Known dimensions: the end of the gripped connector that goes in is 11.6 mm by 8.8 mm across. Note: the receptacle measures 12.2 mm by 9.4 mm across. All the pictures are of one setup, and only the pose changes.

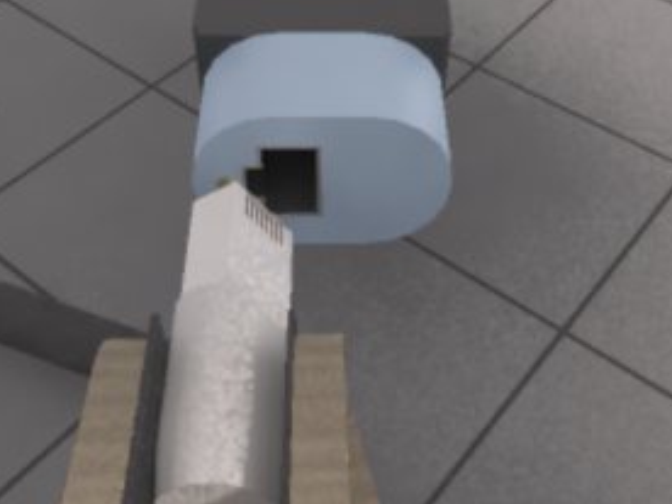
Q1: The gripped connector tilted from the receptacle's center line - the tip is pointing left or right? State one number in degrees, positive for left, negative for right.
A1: 0
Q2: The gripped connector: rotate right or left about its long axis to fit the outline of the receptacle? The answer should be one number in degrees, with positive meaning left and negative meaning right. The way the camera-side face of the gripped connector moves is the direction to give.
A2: -34
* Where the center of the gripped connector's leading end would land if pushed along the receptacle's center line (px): [246, 181]
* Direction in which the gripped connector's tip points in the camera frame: [-0.01, -0.73, 0.69]

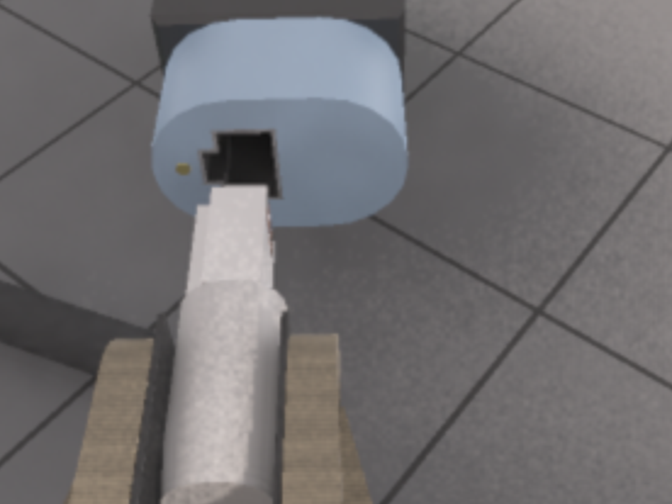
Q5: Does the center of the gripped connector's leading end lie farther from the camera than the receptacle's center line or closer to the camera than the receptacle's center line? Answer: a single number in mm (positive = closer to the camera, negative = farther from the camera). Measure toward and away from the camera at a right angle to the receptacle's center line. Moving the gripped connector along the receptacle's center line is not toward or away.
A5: 0
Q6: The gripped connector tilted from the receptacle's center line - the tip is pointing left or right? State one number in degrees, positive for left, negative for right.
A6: 0
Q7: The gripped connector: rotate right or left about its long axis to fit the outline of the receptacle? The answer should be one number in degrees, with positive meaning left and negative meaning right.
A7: 0
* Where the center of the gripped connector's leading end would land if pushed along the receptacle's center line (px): [248, 166]
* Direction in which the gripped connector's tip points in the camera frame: [-0.01, -0.72, 0.69]

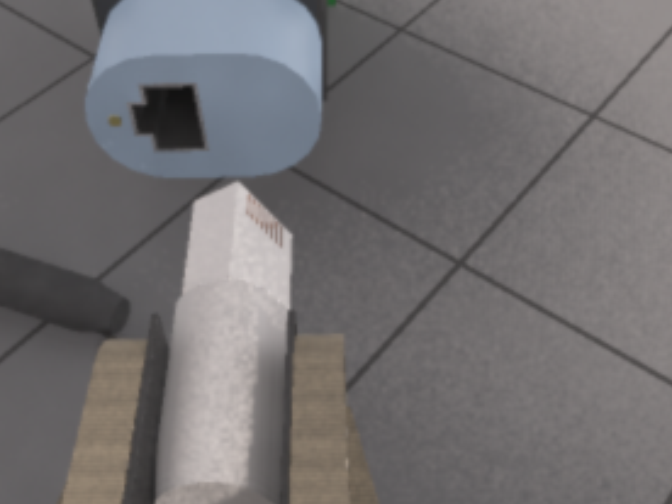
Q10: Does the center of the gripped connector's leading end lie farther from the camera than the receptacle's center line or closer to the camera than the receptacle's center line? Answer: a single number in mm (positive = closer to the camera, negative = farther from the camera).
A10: 5
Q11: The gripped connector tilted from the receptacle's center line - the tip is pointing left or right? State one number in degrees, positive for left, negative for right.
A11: 0
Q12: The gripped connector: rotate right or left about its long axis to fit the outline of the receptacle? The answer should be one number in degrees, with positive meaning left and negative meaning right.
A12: -30
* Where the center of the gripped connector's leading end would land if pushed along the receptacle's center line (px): [253, 100]
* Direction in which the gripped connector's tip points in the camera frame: [-0.01, -0.72, 0.69]

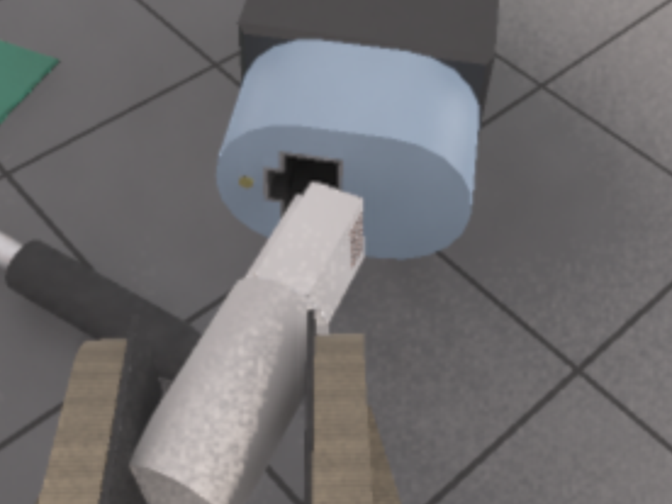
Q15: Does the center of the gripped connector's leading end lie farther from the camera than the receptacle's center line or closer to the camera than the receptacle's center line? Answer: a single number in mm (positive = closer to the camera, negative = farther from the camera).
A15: 4
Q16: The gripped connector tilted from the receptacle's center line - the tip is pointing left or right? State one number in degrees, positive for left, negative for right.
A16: -15
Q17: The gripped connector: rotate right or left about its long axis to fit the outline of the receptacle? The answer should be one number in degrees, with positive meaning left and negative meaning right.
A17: -3
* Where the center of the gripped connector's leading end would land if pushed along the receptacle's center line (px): [348, 176]
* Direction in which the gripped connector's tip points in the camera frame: [0.42, -0.71, 0.57]

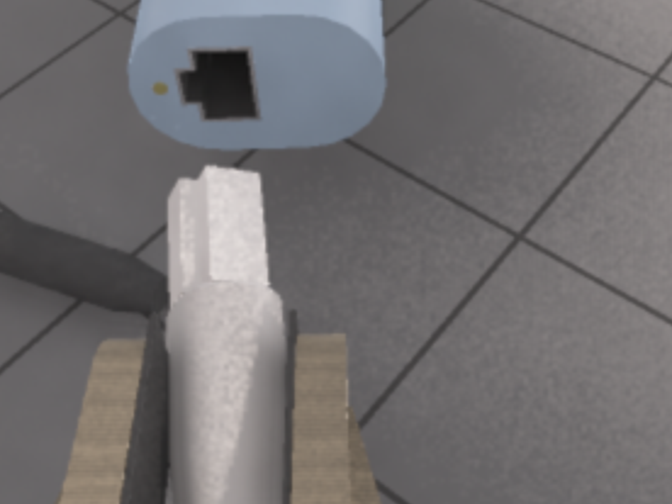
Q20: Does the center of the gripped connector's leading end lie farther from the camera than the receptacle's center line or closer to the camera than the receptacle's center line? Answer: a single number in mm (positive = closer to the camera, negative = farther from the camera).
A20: -2
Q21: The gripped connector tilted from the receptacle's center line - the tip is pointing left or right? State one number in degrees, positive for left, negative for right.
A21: 7
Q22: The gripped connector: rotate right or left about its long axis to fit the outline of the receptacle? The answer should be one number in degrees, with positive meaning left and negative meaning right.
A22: 25
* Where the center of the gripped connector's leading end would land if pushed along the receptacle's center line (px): [226, 96]
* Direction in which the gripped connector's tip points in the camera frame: [-0.12, -0.85, 0.51]

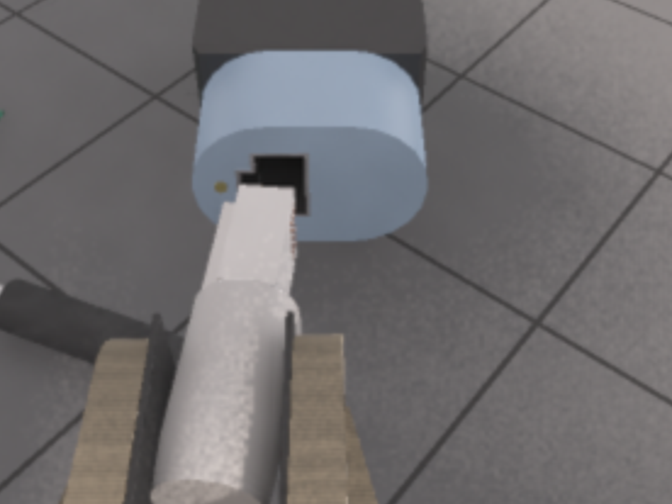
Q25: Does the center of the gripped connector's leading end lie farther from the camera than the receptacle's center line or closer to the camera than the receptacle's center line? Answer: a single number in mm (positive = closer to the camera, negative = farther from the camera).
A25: 10
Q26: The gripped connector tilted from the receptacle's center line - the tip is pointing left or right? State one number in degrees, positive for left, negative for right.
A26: -6
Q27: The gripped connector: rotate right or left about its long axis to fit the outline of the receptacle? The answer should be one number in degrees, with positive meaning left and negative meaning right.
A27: 0
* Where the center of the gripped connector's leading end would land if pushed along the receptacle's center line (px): [273, 136]
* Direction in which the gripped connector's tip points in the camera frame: [0.10, -0.72, 0.69]

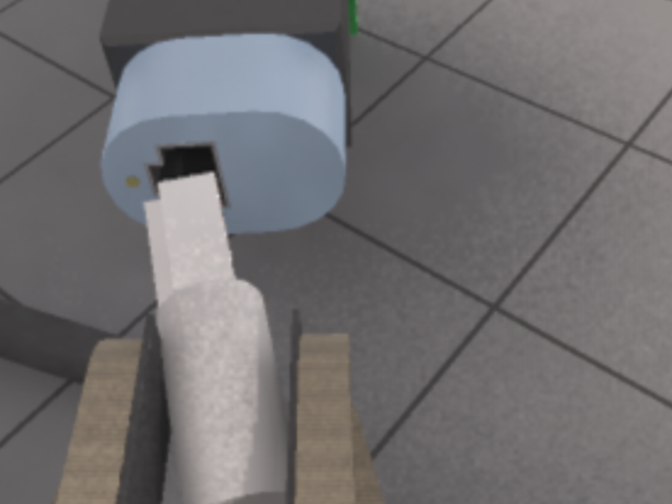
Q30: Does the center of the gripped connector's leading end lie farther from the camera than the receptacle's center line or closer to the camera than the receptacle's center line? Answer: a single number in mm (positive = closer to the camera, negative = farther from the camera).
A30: 9
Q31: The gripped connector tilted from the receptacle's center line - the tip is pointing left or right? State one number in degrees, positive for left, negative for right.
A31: 14
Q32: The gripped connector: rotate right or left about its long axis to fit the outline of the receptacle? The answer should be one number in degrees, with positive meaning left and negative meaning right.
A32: 3
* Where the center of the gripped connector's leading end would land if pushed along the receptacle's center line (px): [202, 130]
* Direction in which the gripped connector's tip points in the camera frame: [-0.23, -0.80, 0.56]
